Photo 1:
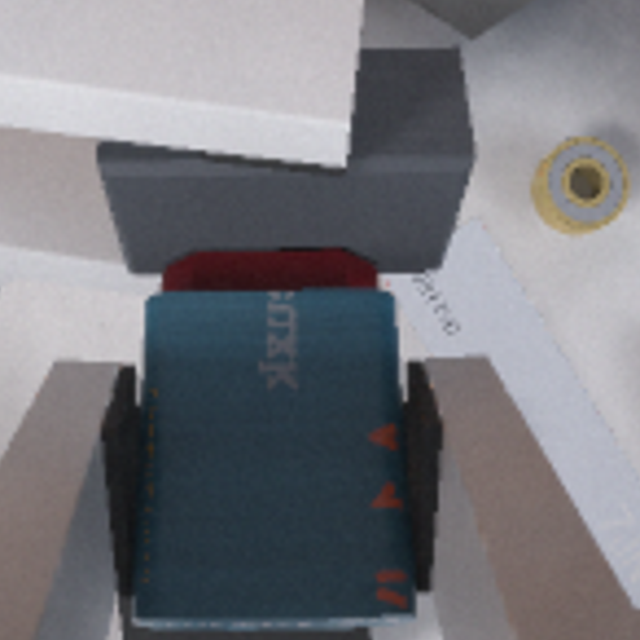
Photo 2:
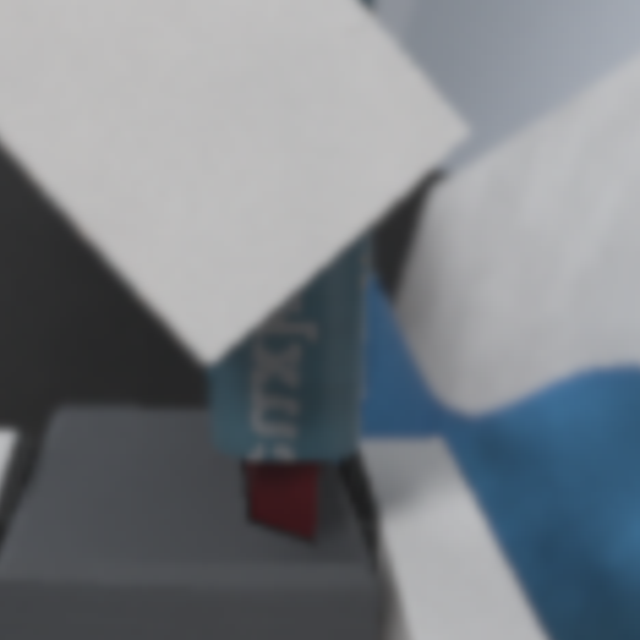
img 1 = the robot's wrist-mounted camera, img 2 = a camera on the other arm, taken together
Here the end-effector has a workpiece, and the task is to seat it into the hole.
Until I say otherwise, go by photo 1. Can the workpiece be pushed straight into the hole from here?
Yes. It's lined up and straight, so guide it straight in.
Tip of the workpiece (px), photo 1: (270, 259)
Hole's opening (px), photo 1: (269, 257)
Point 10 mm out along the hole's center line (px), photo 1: (270, 333)
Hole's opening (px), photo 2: (272, 482)
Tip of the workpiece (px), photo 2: (273, 480)
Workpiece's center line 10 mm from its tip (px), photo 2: (277, 363)
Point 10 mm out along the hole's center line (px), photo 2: (276, 365)
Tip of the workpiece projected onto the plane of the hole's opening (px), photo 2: (273, 482)
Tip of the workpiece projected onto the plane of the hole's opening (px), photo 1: (270, 257)
